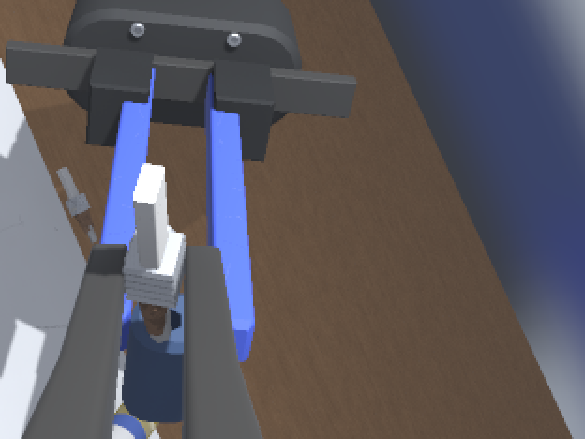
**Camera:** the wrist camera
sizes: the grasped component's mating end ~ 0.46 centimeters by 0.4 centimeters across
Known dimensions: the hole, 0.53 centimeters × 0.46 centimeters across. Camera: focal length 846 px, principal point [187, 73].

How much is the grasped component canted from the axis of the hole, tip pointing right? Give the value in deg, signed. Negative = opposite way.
7
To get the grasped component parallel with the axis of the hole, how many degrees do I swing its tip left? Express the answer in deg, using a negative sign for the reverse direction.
7
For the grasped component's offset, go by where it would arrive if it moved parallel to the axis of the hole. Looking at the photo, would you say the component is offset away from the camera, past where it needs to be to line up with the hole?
No
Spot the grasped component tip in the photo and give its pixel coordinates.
[160, 333]
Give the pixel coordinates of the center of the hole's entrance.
[170, 319]
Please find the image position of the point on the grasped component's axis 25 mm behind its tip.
[155, 269]
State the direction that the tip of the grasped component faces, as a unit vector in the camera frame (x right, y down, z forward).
[0.02, 0.70, 0.71]
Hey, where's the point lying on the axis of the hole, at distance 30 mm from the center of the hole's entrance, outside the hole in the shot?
[186, 242]
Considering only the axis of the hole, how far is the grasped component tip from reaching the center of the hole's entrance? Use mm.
2 mm
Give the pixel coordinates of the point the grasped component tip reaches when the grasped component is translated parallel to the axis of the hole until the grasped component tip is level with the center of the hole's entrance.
[159, 338]
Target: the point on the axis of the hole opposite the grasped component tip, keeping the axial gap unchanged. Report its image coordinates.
[171, 314]
